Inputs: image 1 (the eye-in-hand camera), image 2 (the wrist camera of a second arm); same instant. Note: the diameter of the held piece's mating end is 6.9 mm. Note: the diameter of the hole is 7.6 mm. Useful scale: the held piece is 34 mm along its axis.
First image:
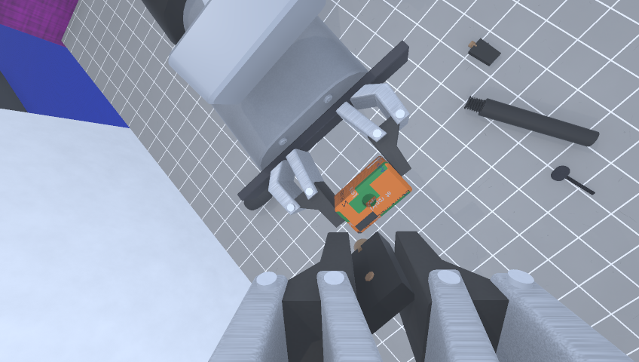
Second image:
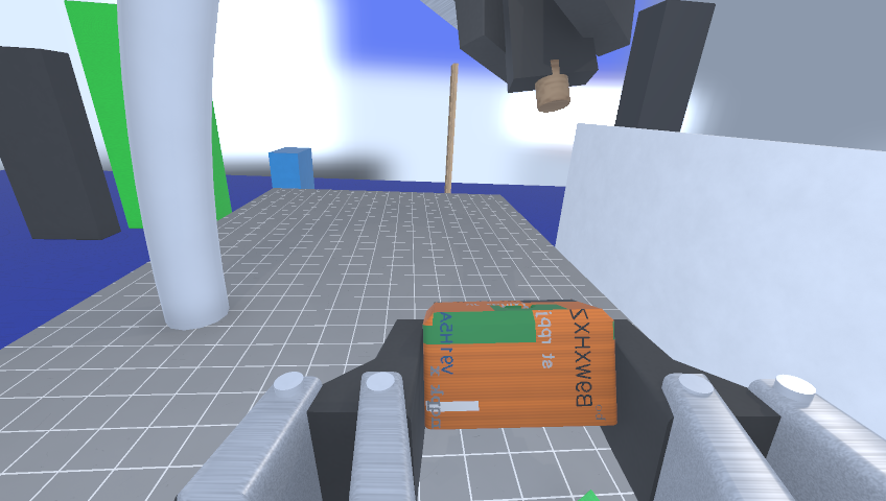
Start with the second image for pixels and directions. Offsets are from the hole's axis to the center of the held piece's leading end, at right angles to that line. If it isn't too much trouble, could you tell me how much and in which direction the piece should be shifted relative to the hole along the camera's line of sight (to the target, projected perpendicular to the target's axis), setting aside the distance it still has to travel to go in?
2.2 mm away from the camera

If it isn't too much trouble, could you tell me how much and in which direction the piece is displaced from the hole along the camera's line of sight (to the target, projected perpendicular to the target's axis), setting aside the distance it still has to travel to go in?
2.2 mm toward the camera

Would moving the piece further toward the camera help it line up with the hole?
No

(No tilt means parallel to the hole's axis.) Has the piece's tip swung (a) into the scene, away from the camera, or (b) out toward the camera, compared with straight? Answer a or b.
a

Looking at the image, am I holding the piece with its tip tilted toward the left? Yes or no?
No

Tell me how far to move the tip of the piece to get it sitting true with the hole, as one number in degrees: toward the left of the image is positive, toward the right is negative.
5°

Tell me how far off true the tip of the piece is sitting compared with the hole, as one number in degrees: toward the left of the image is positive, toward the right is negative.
-5°

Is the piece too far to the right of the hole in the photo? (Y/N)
Y

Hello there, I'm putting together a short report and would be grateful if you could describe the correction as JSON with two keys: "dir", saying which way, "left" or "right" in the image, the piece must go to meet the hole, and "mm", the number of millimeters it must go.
{"dir": "left", "mm": 9.0}
